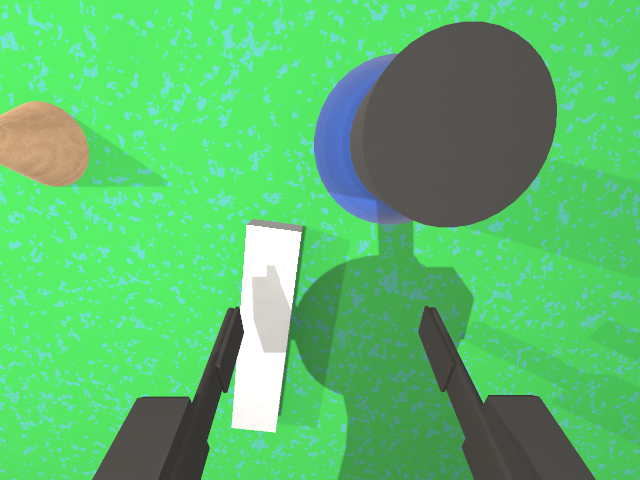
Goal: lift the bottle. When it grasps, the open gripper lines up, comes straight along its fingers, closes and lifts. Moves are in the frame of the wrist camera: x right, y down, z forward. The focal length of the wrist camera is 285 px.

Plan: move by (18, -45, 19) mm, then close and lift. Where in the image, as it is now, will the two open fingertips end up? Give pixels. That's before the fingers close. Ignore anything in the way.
(294, 208) and (446, 208)

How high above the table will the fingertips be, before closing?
36 mm

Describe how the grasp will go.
A finger catches its edge, and pushes it aside.

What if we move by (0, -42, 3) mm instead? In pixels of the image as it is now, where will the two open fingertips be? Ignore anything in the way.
(243, 210) and (418, 210)

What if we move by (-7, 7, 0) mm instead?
(222, 336) and (401, 336)

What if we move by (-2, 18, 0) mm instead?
(236, 365) and (415, 364)

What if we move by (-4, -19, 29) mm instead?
(250, 264) and (392, 264)

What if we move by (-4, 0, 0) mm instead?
(231, 319) and (410, 319)

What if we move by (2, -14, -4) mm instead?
(245, 283) and (430, 283)

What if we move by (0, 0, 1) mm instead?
(243, 318) and (420, 318)
